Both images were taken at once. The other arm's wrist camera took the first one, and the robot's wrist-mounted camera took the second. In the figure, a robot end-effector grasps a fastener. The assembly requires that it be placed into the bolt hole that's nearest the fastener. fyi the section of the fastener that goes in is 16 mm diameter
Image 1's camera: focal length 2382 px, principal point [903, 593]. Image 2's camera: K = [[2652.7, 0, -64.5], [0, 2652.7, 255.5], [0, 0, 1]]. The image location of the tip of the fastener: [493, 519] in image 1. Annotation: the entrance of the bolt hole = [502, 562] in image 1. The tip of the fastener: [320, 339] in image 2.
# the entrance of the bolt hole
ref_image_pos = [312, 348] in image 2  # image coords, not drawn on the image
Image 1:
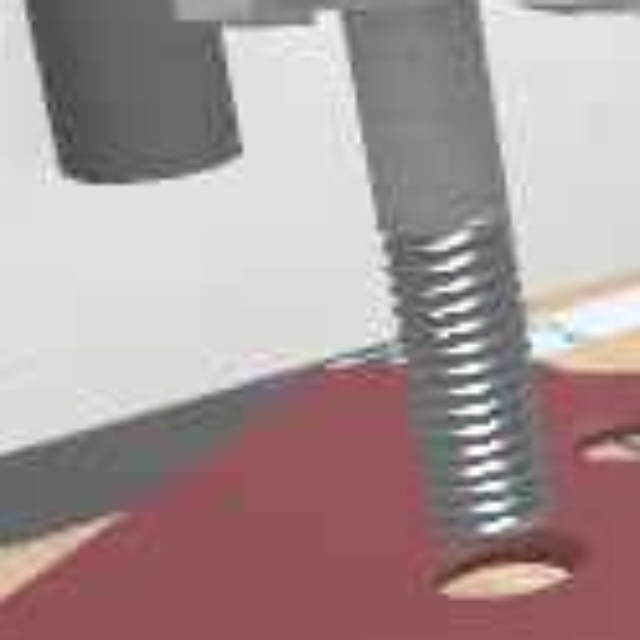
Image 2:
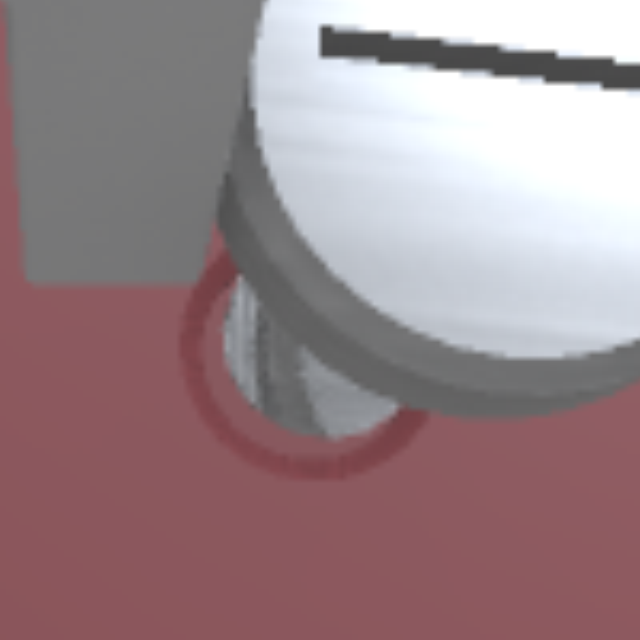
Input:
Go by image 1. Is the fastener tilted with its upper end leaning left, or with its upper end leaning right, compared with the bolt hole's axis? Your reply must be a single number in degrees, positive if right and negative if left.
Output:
-1
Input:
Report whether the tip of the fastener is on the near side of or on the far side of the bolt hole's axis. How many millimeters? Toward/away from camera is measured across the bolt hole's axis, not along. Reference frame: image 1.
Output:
near side, 0.1 mm
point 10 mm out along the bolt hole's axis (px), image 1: [491, 489]
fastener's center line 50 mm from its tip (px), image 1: [428, 124]
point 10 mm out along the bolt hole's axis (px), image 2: [331, 328]
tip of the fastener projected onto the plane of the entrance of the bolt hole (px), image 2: [309, 351]
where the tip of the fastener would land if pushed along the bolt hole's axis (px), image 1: [500, 563]
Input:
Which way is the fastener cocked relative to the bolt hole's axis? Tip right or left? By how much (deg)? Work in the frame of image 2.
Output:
right, 1°
